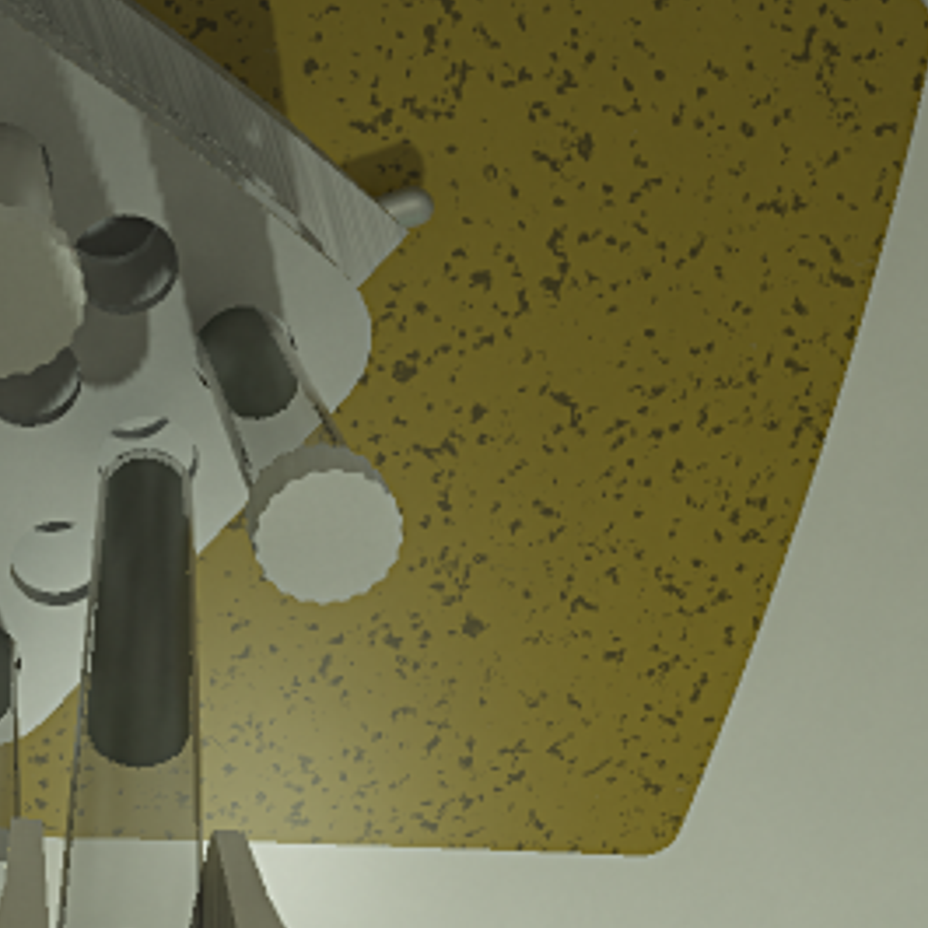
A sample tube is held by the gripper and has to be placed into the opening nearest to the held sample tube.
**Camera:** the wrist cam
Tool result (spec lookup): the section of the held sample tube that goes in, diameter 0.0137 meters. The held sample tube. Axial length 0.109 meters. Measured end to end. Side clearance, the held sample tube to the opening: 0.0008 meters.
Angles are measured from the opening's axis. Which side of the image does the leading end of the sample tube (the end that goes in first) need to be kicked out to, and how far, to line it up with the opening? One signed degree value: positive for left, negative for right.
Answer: 6.2°
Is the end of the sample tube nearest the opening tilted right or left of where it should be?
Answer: right
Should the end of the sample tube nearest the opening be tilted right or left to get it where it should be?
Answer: left
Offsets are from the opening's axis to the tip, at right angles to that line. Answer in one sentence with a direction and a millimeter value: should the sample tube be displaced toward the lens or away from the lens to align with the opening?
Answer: It should be displaced 1 mm away from the lens.
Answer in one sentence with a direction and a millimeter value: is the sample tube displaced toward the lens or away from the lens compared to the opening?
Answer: It is displaced 1 mm toward the lens.
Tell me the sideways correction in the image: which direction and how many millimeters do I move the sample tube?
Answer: Right, 1 mm
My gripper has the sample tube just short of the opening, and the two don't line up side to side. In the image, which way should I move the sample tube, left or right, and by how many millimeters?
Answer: Right, 1 mm
